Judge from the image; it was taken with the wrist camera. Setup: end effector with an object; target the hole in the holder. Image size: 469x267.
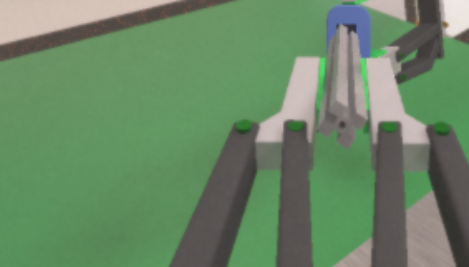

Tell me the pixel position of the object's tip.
[343, 37]
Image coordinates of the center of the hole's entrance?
[346, 34]
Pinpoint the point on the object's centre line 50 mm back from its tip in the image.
[343, 66]
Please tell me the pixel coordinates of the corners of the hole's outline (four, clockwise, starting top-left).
[336, 24], [356, 24], [356, 44], [336, 44]
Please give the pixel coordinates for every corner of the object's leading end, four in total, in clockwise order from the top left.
[340, 23], [357, 34], [346, 51], [329, 40]
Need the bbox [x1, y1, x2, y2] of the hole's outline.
[336, 24, 356, 44]
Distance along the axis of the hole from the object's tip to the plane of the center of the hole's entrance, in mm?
Can't tell exactly from nearly end-on: about 22 to 50 mm. A look from the side would help.
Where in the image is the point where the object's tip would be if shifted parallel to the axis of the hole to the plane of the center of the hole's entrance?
[343, 34]
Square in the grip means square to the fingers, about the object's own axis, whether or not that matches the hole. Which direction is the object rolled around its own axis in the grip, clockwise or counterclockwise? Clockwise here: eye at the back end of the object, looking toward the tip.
clockwise
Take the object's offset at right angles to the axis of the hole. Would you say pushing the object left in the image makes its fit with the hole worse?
Yes
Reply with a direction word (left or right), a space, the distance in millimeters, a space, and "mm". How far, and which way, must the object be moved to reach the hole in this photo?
right 1.4 mm
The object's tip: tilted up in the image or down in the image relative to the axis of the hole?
up
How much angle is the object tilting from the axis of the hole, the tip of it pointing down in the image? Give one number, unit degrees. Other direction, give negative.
-9
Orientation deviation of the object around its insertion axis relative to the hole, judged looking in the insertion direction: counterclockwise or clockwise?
clockwise
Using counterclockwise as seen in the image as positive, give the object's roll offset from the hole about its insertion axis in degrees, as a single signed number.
-32
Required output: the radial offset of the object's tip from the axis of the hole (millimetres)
1.4 mm
